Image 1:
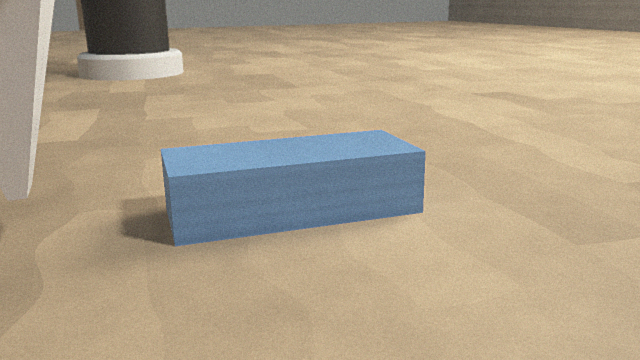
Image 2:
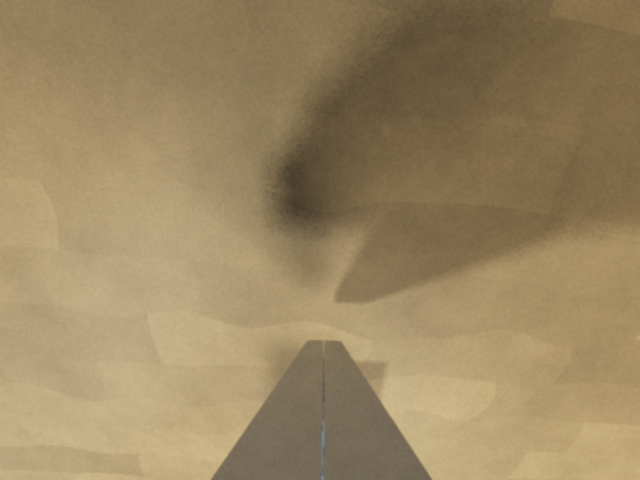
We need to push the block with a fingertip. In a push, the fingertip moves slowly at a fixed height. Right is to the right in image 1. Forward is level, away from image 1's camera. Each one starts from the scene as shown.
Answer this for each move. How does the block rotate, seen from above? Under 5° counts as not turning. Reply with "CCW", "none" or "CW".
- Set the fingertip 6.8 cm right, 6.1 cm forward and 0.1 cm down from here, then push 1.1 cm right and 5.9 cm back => CW
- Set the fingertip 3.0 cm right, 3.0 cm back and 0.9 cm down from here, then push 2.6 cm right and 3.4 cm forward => CW
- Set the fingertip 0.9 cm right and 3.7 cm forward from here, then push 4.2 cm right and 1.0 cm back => CCW
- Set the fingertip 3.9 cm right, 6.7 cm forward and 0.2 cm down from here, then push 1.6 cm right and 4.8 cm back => CCW
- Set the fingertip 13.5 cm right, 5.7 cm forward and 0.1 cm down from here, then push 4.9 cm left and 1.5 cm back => CCW
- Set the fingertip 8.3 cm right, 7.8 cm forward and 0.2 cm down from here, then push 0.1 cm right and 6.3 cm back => CW
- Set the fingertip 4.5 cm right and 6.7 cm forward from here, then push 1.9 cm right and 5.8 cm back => CCW
